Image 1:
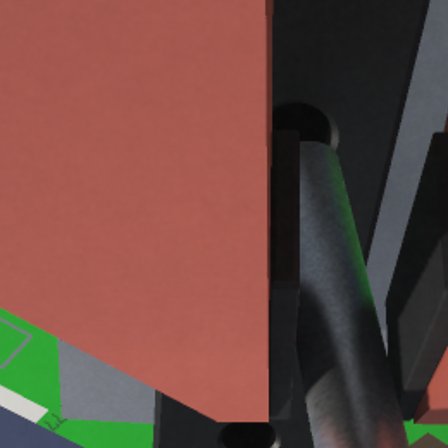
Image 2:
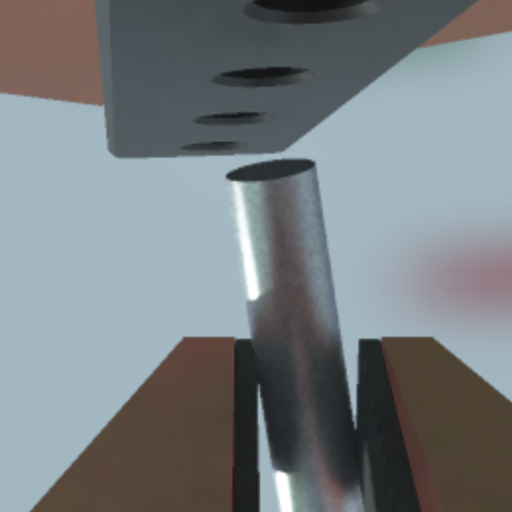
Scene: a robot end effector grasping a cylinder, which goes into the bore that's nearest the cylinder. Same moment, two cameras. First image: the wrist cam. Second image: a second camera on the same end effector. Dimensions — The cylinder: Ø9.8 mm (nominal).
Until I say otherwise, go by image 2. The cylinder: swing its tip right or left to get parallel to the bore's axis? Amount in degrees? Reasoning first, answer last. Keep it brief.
Tip at (270, 169)
30 mm back along its center line: (310, 431)
If it were straight, that would be at (285, 461)
The difference has a component of 28.1 px right
At about 9.38 px/mm, that's 28.1 / 9.38 = 3.0 mm
Its rear end leans asin(3.0 / 30) = 6° that way, so its tip points left
Final answer: Right, 6°
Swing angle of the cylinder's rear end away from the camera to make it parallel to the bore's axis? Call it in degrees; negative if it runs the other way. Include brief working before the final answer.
If it were straight, the cylinder would be seen about 85° from end-on
It's seen about 102° from end-on
Its rear end leans 102 - 85 = 17° away from the camera, so its tip points toward the camera
Final answer: -17
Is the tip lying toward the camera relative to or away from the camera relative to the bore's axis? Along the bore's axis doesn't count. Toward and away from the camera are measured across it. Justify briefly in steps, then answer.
Image 2: tip at (270, 169), bore at (264, 77)
Image 1: tip at (301, 168), bore at (296, 139)
Let g be the gap along the axis, d the offset away from image 2's camera, and s the offset to the right in image 2
s ≈ 0.1 mm
In image 2 it looks 9.9 mm out along the axis: 0.98 g + 0.18 d = 9.9
In image 1 it looks 3.7 mm out along the axis: 0.48 g + 0.87 d + 0.1 s = 3.7
Solving: g = 10.4 mm, d = -1.5 mm
Final answer: Toward
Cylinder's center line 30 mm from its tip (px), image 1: (344, 368)
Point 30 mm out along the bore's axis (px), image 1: (311, 267)
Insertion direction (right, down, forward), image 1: [-0.04, -0.65, 0.76]
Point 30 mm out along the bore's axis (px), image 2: (278, 357)
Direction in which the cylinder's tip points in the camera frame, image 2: [-0.15, -0.98, -0.15]
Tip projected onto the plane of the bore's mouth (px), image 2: (265, 75)
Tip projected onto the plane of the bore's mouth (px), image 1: (297, 130)
